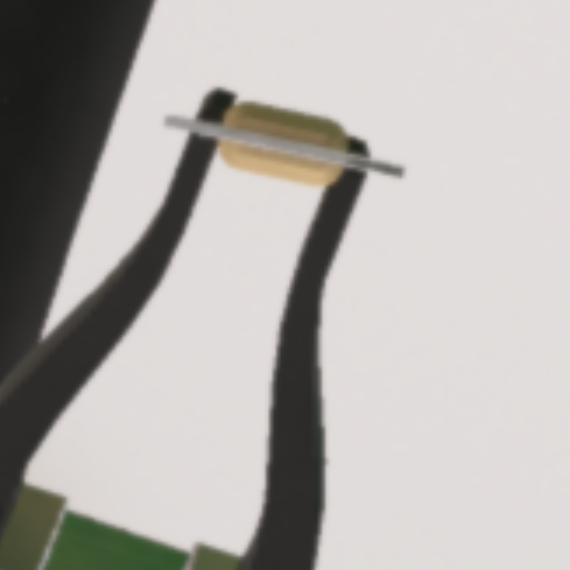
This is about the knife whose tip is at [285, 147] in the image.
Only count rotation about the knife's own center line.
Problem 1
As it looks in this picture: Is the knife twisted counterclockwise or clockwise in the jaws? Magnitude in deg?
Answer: counterclockwise, 8°

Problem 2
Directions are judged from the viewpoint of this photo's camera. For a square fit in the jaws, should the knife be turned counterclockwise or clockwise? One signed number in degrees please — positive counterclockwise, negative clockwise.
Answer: -8

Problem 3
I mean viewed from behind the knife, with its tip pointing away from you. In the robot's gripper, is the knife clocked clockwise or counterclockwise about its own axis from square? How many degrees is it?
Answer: clockwise, 8°

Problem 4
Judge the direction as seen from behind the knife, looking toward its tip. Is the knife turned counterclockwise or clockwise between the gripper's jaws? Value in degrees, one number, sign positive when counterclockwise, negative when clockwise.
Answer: -8
